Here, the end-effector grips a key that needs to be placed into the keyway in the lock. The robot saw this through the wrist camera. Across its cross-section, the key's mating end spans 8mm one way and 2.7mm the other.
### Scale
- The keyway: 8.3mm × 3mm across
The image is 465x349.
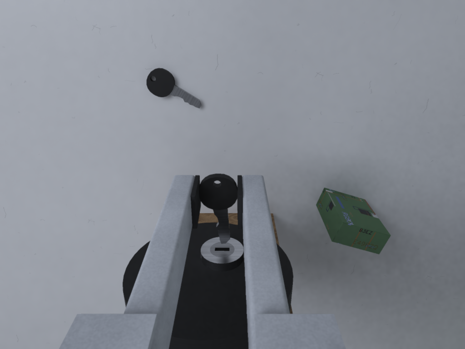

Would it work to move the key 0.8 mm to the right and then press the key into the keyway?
Not yet. That move goes the wrong way. Swing the key's tail end 4° to the right and 4° further from the camera, pivoting on its leading end. Move the key 0.8 mm to the left. Then guide it straight in.
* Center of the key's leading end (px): (223, 242)
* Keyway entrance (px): (222, 249)
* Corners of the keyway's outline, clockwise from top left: (215, 247), (229, 247), (229, 251), (214, 251)
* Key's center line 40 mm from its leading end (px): (217, 180)
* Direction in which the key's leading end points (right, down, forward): [0.07, 0.87, 0.49]
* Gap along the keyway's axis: 4.7 mm
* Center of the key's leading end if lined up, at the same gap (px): (222, 242)
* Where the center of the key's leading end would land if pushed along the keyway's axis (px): (223, 248)
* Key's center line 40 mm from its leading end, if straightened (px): (222, 177)
